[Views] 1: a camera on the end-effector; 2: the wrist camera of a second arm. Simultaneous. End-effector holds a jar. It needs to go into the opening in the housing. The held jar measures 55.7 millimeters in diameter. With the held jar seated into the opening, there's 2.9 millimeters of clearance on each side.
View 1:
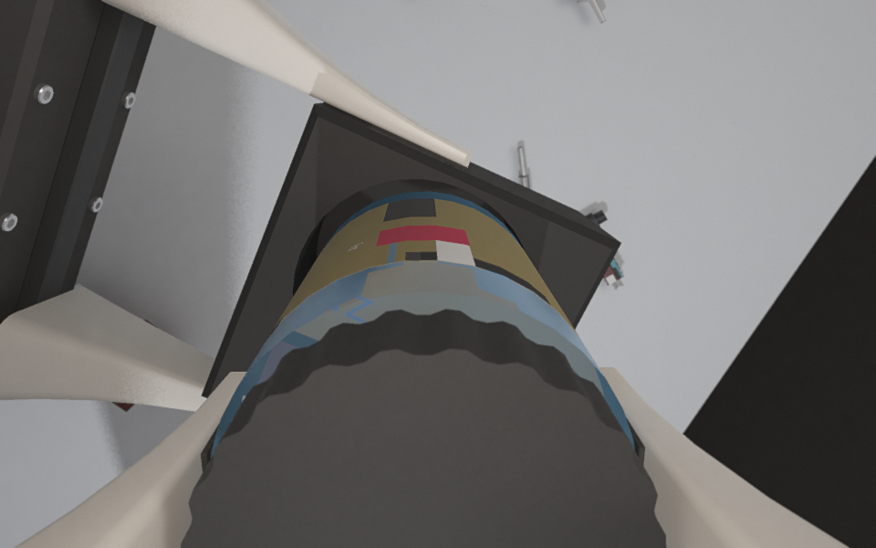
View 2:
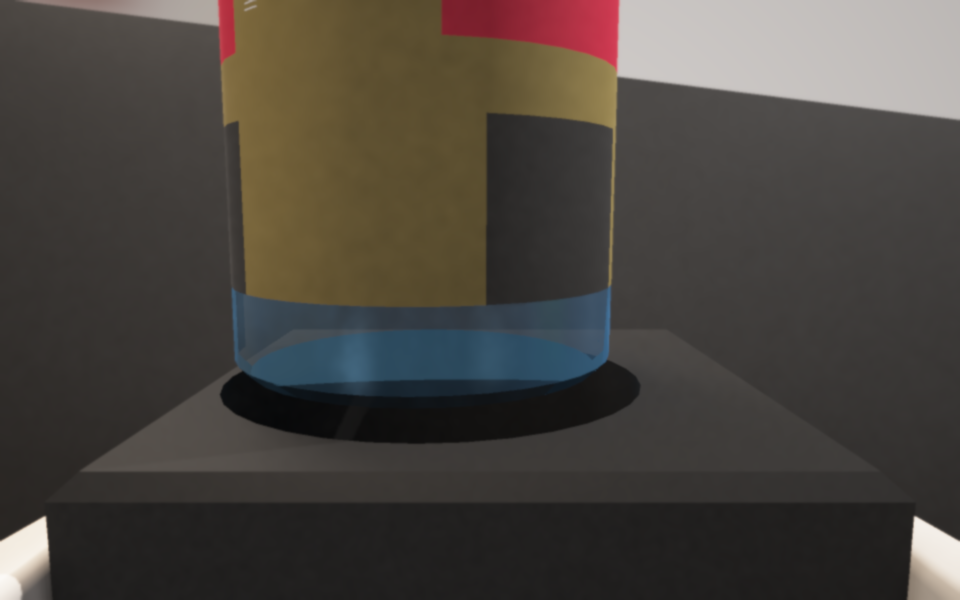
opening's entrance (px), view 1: (413, 299)

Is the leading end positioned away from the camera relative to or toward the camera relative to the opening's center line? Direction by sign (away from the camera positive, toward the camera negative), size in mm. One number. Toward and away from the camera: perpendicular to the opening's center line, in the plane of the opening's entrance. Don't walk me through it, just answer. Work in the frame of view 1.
-0.5
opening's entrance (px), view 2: (434, 376)

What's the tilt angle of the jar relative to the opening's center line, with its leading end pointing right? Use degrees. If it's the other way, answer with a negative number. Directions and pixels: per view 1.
0

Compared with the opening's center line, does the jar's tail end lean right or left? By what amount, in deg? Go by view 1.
0 degrees
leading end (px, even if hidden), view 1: (423, 300)
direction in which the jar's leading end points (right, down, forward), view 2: [0.00, 0.99, 0.14]
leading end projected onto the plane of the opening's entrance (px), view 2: (425, 373)
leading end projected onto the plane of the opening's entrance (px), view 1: (423, 297)
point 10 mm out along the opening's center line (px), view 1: (413, 312)

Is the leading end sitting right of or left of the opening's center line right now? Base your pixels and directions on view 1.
right

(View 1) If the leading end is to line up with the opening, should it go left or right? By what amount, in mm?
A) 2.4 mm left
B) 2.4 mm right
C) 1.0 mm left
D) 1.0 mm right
A

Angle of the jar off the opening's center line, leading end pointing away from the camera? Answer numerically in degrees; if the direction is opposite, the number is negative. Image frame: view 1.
0
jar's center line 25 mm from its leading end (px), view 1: (423, 336)
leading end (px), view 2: (425, 359)
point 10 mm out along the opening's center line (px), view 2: (433, 311)

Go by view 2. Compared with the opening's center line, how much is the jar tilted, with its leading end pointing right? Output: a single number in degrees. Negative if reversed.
0

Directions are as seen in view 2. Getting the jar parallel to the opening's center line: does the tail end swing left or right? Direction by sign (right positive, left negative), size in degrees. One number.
0
